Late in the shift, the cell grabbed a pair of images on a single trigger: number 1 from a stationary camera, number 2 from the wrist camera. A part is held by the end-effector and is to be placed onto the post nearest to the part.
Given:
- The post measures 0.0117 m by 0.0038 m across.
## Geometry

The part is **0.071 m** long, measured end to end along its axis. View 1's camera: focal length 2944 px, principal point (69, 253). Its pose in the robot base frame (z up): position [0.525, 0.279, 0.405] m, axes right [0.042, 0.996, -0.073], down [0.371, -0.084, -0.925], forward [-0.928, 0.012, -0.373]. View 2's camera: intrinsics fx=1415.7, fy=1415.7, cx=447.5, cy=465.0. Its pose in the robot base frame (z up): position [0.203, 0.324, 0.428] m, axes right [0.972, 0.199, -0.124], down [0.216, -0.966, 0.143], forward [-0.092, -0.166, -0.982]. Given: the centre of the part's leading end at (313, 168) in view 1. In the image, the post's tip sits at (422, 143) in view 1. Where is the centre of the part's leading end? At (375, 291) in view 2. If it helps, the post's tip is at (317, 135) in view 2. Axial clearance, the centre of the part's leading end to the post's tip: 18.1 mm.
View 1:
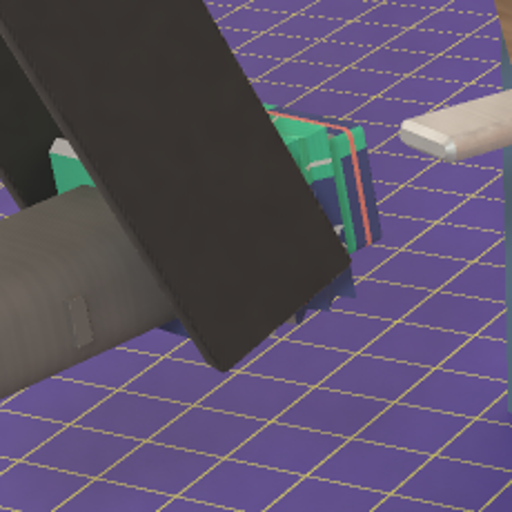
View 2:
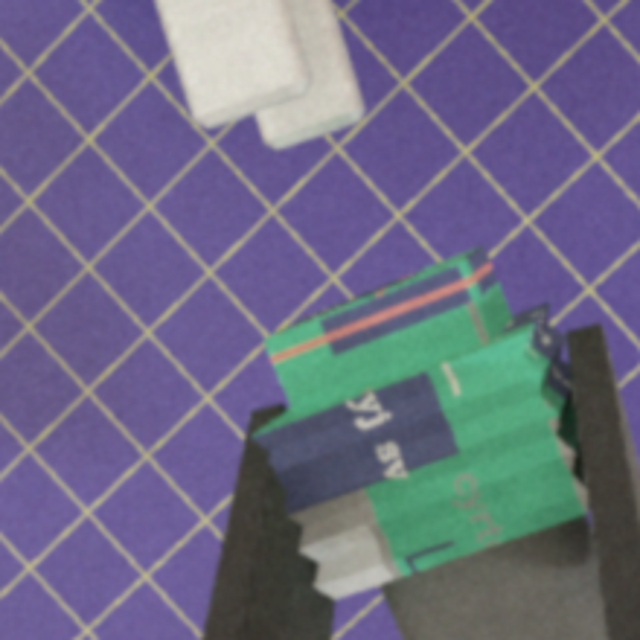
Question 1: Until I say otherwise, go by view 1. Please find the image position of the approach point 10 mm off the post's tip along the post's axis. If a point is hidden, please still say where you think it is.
(360, 161)
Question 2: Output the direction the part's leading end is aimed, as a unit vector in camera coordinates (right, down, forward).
[0.80, -0.35, 0.49]
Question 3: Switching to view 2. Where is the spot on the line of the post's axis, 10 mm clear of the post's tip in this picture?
(345, 223)
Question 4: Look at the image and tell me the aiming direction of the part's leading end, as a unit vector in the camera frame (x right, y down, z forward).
[-0.38, -0.91, -0.17]
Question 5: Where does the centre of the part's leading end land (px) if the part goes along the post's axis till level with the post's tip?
(324, 130)
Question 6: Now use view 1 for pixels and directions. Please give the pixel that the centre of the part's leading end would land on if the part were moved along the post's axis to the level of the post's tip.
(427, 134)
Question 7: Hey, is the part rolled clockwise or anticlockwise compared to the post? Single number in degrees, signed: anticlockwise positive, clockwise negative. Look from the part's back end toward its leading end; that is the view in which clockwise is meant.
+5
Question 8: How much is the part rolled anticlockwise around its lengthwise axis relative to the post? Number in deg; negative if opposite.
+5
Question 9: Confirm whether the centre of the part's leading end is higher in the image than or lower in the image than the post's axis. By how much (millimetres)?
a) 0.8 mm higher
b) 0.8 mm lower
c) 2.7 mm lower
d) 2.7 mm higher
a
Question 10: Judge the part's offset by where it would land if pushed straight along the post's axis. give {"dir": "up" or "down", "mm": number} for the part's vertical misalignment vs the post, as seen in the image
{"dir": "up", "mm": 0.8}
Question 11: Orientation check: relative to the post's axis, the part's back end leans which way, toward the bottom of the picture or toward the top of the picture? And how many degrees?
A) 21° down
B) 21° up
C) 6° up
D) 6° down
D
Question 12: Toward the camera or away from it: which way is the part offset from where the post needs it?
Toward
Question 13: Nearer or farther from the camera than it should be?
nearer
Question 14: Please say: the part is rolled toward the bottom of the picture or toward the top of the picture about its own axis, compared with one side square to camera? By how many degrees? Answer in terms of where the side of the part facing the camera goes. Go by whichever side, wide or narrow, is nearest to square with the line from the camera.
Down, 23°
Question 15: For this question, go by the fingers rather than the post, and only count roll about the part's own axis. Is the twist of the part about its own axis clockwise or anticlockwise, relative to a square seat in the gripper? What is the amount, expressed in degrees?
Anticlockwise, 5°
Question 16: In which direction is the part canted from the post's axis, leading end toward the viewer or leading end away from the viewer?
Away
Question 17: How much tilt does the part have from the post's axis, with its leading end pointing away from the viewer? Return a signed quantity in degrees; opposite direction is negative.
+2
